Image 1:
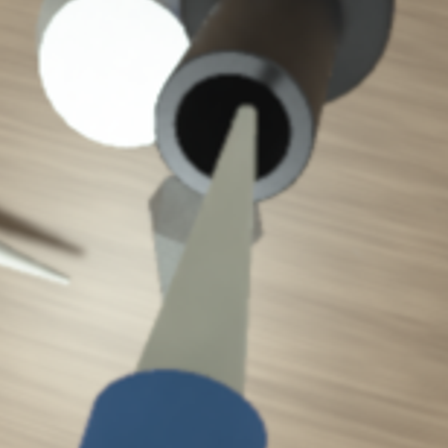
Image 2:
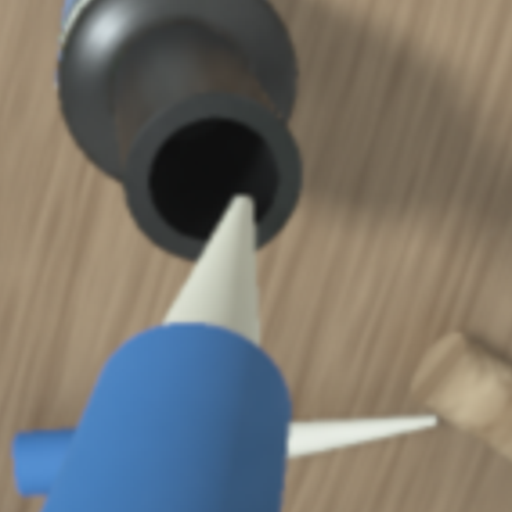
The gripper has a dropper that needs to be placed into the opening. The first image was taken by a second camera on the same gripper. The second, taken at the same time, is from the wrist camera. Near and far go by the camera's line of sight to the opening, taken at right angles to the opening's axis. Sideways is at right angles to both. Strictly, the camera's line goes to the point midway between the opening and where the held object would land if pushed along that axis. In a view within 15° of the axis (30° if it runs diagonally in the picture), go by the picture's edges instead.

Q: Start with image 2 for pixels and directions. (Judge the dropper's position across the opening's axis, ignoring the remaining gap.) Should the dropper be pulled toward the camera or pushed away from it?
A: pulled
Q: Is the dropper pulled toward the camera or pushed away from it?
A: pushed
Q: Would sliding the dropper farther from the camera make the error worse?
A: Yes
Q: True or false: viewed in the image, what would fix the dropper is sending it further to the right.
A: False
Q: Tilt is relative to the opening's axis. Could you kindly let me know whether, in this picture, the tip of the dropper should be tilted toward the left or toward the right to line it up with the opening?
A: The tip should be tilted toward the left.
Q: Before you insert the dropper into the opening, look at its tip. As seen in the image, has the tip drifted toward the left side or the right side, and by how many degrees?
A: The right side, 11.2 degrees
